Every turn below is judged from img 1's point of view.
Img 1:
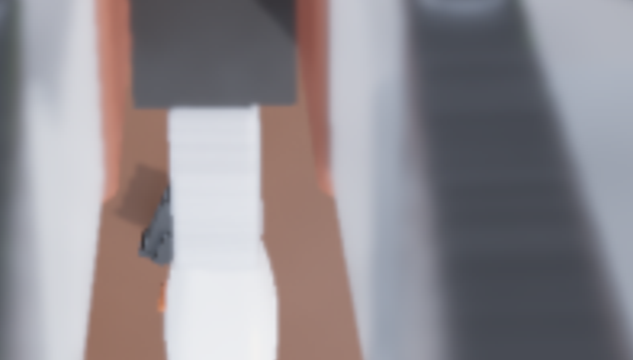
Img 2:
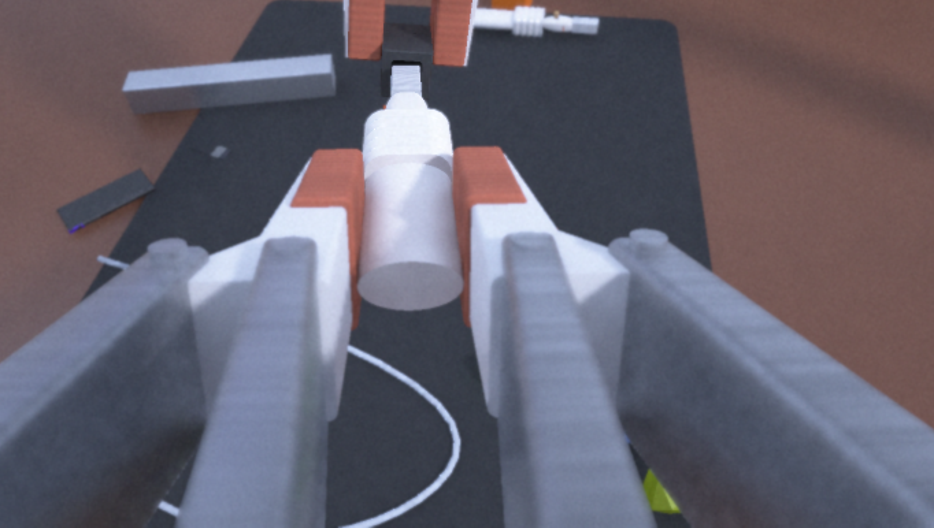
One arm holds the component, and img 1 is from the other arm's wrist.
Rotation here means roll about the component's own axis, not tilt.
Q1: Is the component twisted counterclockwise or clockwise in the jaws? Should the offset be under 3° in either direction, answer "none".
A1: none
